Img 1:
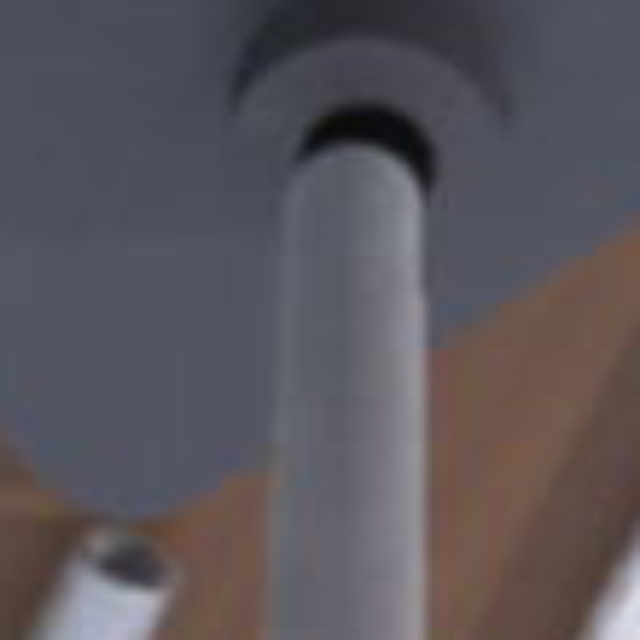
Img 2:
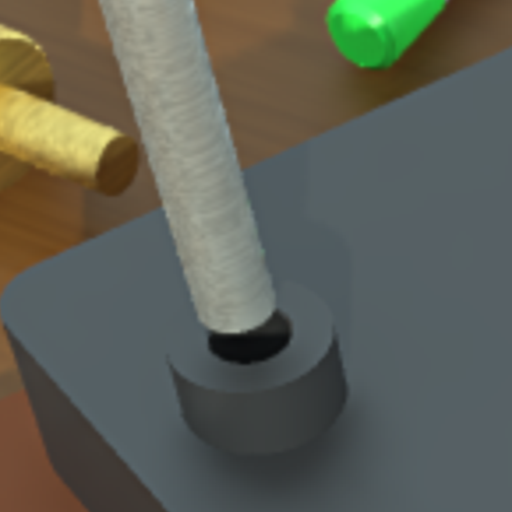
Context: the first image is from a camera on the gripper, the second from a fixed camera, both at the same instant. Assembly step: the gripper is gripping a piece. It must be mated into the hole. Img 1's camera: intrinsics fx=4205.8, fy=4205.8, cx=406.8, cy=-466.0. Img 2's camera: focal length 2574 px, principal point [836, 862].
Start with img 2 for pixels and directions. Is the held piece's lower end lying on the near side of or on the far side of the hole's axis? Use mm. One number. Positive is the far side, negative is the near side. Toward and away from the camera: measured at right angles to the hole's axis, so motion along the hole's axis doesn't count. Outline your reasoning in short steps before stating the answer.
Img 2: tip at [236, 305], hole at [249, 333]
Img 1: tip at [353, 205], hole at [365, 168]
Let g be the gap along the axis, d the offset away from img 2's camera, and s the offset to the right in img 2
s ≈ -0.5 mm
In img 2 it looks 2.6 mm out along the axis: 0.75 g + 0.66 d = 2.6
In img 1 it looks -0.5 mm across the axis (right is positive): -0.95 d - 0.31 s = -0.5
Solving: g = 2.9 mm, d = 0.7 mm
Answer: 0.7
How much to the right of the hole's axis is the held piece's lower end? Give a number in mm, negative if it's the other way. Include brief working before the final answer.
Tip at [236, 305], hole at [249, 333]
Gap along the axis ≈ 2.9 mm
Pushed straight in, it lands at [242, 329]
Its miss has a component of 5.9 px left
Scale that way ≈ 11.32 px/mm
Offset = 5.9 / 11.32 = 0.5 mm
Answer: -0.5
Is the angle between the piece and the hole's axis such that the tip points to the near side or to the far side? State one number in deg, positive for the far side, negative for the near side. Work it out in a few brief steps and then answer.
If it were straight, the piece would be seen about 49° from end-on
It's seen about 48° from end-on
Its rear end leans 49 - 48 = 1° to the near side, so its tip points to the far side
Answer: 1
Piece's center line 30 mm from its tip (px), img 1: [345, 531]
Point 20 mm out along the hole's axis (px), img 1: [351, 357]
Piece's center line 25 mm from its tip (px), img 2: [168, 76]
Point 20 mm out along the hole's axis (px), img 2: [206, 154]
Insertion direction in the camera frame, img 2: [-0.01, 0.58, 0.81]
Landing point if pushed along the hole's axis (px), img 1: [355, 179]
